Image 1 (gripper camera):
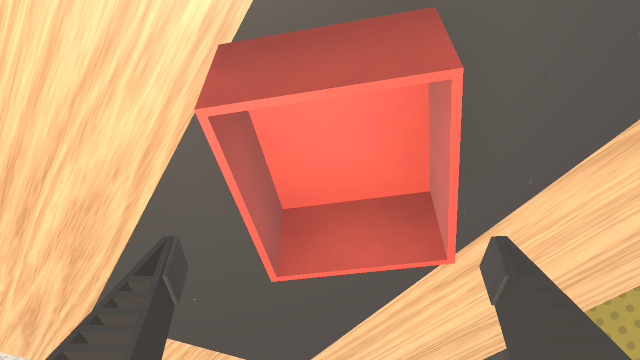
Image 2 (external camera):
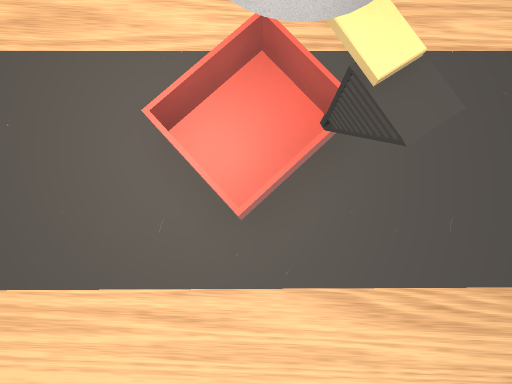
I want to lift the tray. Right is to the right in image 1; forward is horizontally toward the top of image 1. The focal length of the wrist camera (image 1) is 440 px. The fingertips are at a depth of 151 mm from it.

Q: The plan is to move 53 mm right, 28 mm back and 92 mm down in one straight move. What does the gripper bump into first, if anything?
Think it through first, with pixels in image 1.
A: Path of the gripper's tip: [333, 251] to [428, 148]
Height above the table: 105 mm to 13 mm
Nothing is in the way.
Answer: Nothing

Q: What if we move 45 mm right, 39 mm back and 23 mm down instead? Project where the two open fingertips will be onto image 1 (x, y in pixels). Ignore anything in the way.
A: [315, 263] and [549, 263]
